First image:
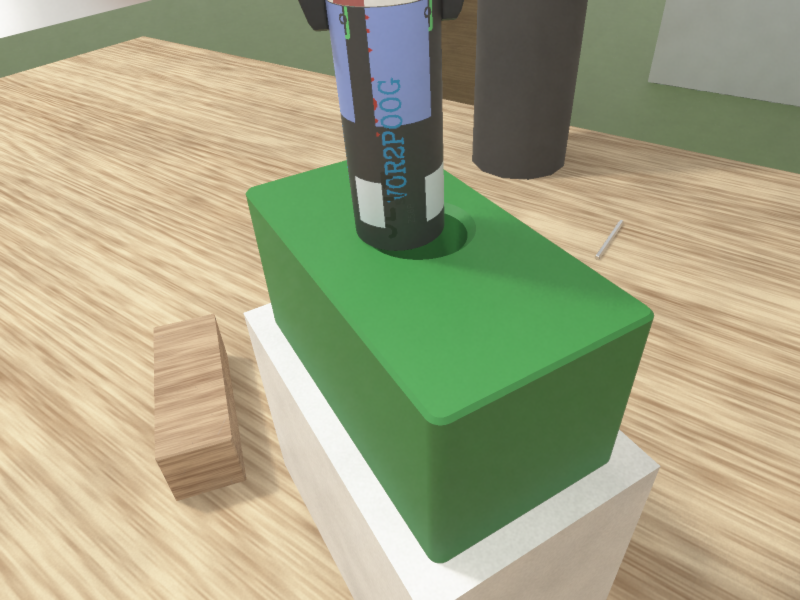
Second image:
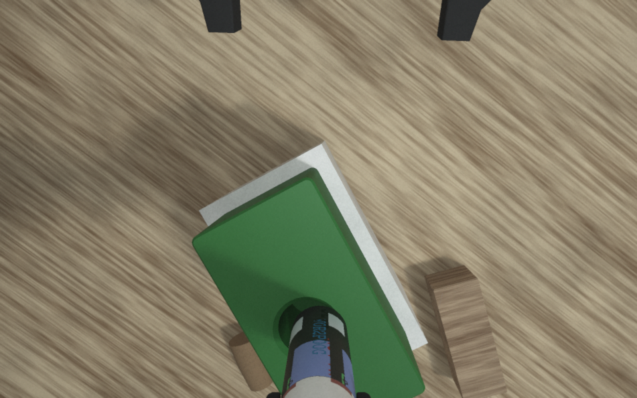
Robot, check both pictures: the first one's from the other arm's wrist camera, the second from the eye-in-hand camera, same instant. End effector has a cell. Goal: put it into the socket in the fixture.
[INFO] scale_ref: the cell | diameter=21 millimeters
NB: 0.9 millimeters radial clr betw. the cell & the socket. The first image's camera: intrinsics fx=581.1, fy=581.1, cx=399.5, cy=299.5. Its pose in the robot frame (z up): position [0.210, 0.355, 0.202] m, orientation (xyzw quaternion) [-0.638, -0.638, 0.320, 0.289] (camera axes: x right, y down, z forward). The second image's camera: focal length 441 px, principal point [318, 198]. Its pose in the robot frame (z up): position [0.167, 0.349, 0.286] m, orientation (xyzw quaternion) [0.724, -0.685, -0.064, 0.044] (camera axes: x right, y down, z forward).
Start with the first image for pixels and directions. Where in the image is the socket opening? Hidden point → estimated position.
[419, 227]
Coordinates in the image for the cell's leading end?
[400, 226]
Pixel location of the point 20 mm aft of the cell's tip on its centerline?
[394, 147]
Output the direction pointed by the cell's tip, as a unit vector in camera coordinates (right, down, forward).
[0.06, 0.76, 0.65]
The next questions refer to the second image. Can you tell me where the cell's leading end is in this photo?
[319, 331]
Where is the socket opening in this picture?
[307, 330]
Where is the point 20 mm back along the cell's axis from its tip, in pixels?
[319, 357]
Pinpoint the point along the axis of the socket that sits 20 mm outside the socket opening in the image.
[304, 356]
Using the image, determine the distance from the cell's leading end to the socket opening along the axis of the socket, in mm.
0.5
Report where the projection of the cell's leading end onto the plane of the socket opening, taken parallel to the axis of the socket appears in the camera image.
[319, 331]
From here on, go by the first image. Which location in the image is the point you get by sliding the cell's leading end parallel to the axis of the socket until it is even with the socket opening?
[400, 227]
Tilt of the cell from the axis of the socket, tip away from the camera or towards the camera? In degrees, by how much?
1° away
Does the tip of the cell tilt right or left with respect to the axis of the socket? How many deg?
1° right
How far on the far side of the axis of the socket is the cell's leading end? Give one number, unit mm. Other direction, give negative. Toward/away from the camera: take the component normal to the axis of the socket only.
0.2
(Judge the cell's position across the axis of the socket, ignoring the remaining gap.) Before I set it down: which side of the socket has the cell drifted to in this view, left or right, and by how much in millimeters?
Left, 4.6 millimeters
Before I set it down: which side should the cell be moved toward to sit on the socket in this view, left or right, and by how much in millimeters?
Right, 4.6 millimeters
